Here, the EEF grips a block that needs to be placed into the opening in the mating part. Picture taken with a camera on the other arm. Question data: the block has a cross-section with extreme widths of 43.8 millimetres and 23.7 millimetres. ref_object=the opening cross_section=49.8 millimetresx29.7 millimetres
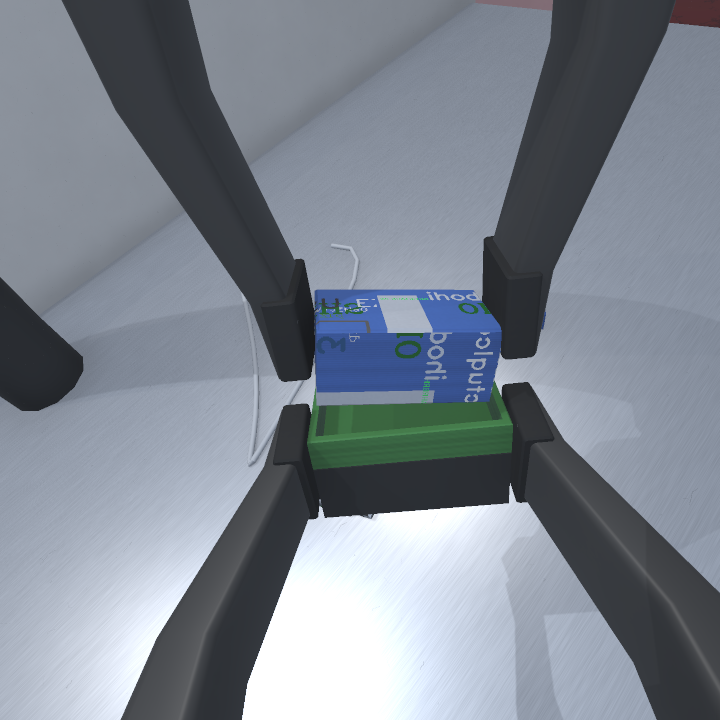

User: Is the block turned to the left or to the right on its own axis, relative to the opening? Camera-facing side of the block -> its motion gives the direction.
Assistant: Right

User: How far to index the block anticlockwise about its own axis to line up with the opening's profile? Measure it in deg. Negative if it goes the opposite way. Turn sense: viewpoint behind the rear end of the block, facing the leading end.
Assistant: -6

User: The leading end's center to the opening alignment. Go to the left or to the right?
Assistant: Right

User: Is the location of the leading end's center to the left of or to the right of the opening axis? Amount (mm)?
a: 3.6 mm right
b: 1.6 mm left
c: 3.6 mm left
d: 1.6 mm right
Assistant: b

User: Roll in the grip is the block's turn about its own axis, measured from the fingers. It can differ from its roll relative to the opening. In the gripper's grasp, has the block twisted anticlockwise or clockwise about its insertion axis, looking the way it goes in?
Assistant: Anticlockwise

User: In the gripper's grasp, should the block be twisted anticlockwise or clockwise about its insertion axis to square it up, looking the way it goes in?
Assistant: Clockwise

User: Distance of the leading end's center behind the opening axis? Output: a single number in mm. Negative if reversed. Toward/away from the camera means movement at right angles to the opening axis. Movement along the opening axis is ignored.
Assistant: -5.9

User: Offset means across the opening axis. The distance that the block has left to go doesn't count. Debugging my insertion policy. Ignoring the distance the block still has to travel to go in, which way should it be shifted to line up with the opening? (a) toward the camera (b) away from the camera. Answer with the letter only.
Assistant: b
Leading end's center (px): [396, 379]
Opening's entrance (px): [403, 395]
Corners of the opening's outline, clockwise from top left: [323, 375], [479, 359], [502, 419], [315, 436]
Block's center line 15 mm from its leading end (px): [401, 330]
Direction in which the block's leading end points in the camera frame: [-0.05, 0.85, 0.52]
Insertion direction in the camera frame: [0.12, 0.85, 0.52]
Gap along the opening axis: 9.7 mm
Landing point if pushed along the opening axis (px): [399, 407]
